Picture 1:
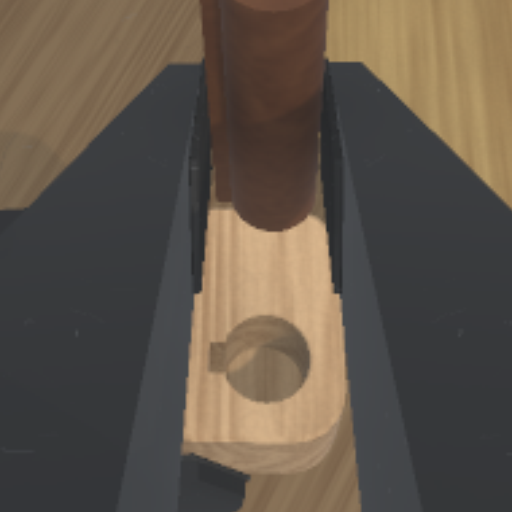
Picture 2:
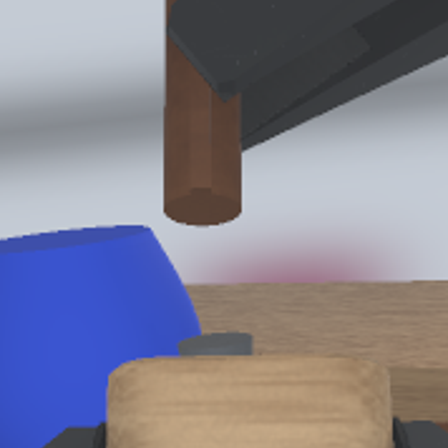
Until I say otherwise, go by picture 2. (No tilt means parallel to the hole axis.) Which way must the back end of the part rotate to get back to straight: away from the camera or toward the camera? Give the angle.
Away from the camera, 2°

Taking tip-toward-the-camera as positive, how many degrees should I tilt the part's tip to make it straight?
2 degrees

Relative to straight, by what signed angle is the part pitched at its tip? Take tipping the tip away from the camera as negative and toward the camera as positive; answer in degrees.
-2°

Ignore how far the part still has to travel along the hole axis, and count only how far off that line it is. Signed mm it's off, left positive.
12 mm

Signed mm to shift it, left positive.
-12 mm

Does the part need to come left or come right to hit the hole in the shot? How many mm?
Right, 12 mm
